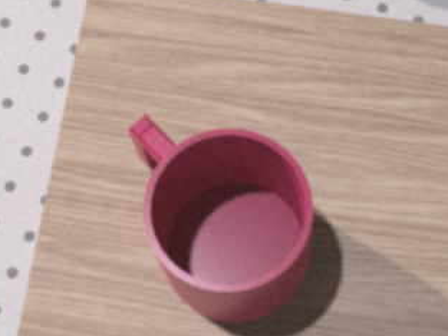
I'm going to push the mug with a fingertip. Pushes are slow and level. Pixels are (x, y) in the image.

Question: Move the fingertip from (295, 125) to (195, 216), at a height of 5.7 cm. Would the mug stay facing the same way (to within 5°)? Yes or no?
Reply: No
